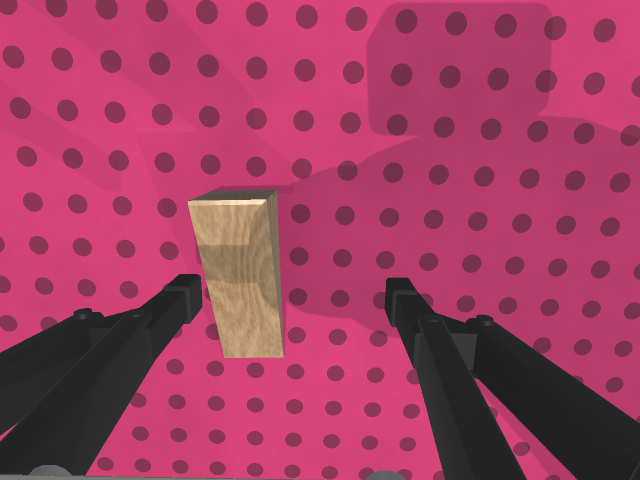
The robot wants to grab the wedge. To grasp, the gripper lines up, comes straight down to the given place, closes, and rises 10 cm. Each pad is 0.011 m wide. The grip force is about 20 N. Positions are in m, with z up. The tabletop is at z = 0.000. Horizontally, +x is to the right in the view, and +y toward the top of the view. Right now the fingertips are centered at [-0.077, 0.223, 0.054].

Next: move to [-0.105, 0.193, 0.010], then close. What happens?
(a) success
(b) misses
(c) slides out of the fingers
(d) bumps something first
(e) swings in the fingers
a

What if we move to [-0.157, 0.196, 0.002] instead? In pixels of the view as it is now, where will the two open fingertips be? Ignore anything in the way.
[85, 302] and [218, 304]

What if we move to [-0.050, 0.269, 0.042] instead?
[272, 166] and [455, 169]
